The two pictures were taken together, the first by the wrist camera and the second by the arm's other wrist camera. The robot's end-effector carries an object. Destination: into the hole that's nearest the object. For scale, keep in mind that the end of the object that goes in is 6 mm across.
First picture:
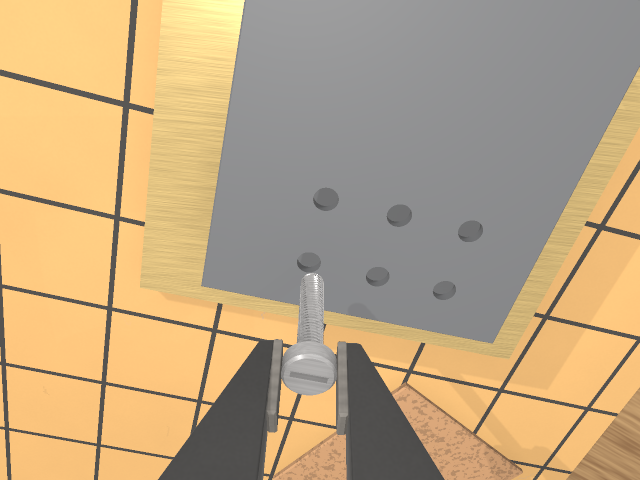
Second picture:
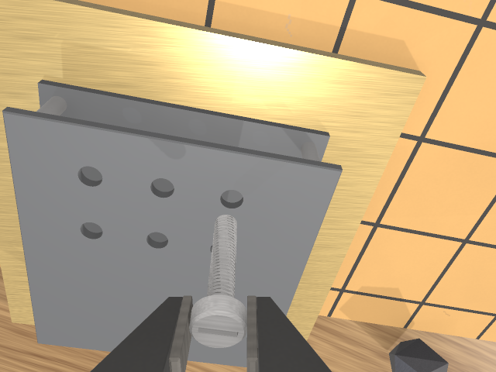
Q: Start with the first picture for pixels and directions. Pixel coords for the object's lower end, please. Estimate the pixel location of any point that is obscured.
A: [312, 282]
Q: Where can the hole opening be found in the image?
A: [308, 262]
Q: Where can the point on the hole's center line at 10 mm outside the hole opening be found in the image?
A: [307, 283]
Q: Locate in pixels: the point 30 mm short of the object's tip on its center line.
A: [309, 364]
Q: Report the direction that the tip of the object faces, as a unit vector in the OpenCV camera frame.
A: [0.01, -0.50, 0.87]
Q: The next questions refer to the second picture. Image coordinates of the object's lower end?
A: [226, 222]
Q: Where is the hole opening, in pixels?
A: [231, 199]
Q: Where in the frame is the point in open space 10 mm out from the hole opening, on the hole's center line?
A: [230, 221]
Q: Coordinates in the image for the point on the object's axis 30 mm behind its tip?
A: [219, 316]
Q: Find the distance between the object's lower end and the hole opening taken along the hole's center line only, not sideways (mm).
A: 10.0 mm
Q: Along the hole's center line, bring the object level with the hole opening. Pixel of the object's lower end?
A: [227, 200]
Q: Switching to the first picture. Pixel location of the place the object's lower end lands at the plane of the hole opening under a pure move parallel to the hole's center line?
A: [313, 261]
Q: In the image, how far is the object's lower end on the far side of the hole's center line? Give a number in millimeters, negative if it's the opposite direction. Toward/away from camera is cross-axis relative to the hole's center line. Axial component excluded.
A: -0.5
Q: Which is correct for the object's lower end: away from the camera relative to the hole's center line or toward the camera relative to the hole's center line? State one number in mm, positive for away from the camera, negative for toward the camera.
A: -0.5
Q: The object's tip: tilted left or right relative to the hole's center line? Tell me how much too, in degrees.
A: 0°
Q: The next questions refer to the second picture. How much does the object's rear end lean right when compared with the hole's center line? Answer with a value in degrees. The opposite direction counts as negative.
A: 0
